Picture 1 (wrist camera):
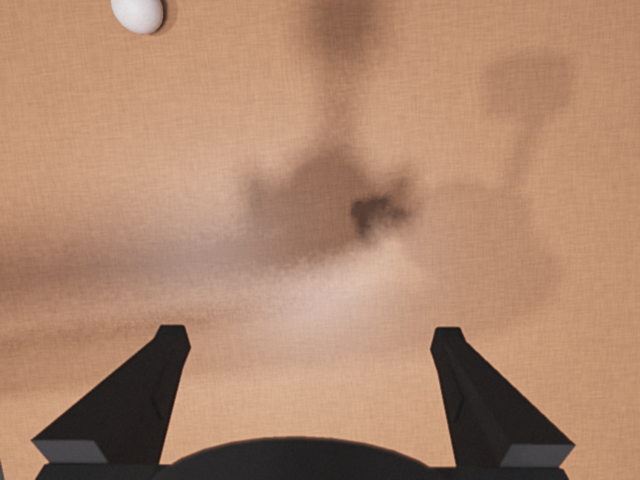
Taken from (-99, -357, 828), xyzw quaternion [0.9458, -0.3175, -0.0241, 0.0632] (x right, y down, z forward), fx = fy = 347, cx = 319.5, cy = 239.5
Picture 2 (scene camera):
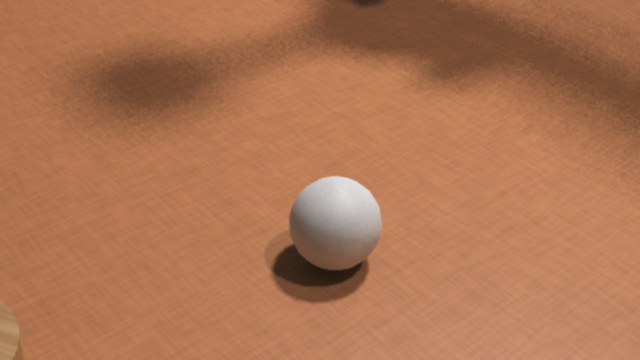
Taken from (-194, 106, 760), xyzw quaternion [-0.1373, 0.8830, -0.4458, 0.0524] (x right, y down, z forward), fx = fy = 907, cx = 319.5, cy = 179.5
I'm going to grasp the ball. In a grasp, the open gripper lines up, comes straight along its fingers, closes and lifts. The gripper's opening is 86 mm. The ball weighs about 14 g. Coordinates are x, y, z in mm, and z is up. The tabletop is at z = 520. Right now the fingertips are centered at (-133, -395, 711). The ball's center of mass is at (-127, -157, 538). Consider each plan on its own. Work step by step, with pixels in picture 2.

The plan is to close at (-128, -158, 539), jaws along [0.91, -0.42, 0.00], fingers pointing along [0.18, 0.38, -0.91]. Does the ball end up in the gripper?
Open fingertips: (258, 175) and (427, 273)
Their height above the table: 19 mm
Way in: clear.
The fingers overlap it by 17 mm from their tips.
Width at the pads: 35 mm
Once gripped, the pads press on it about 10° from head-on.
Weight: about 14 g
Center of mass: (335, 223)
The pads can hold that.
Answer: Yes

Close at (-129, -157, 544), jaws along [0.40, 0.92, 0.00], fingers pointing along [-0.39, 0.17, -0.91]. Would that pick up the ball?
Open fingertips: (262, 269) and (405, 164)
Their height above the table: 24 mm
Way in: clear.
The fingers overlap it by 13 mm from their tips.
Width at the pads: 33 mm
Once gripped, the pads press on it about 15° from head-on.
Weight: about 14 g
Center of mass: (335, 223)
The pads can hold that.
Answer: Yes.

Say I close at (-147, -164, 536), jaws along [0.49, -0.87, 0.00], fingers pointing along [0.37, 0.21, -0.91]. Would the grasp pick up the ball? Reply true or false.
Open fingertips: (362, 162) and (423, 302)
Their height above the table: 16 mm
Way in: clear.
The fingers overlap it by 2 mm from their tips.
They only catch its edge, so the first finger pushes it aside.
Answer: false

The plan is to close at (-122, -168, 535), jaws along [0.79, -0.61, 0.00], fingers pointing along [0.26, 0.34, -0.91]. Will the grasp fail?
Open fingertips: (271, 158) and (399, 271)
Their height above the table: 15 mm
Way in: clear.
The fingers overlap it by 18 mm from their tips.
Width at the pads: 34 mm
Once gripped, the pads press on it about 10° from head-on.
Weight: about 14 g
Center of mass: (335, 223)
The pads can hold that.
Answer: No.

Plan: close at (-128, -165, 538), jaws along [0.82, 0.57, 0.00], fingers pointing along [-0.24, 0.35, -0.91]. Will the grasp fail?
Open fingertips: (236, 230) and (443, 193)
Their height above the table: 18 mm
Way in: clear.
The fingers overlap it by 15 mm from their tips.
Width at the pads: 34 mm
Once gripped, the pads press on it about 10° from head-on.
Weight: about 14 g
Center of mass: (335, 223)
The pads can hold that.
Answer: No

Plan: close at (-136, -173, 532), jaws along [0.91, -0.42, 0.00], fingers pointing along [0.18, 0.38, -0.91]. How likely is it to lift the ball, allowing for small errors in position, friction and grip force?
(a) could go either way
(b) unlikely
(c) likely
Open fingertips: (289, 171) and (455, 264)
Their height above the table: 12 mm
Way in: clear.
The fingers overlap it by 8 mm from their tips.
They only catch its edge, so the first finger pushes it aside.
Answer: b

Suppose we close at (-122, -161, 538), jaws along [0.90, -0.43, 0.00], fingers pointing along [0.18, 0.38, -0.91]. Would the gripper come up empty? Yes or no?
Open fingertips: (249, 169) and (413, 266)
Their height above the table: 18 mm
Way in: clear.
The fingers overlap it by 17 mm from their tips.
Width at the pads: 36 mm
Once gripped, the pads press on it about 10° from head-on.
Weight: about 14 g
Center of mass: (335, 223)
The pads can hold that.
Answer: No
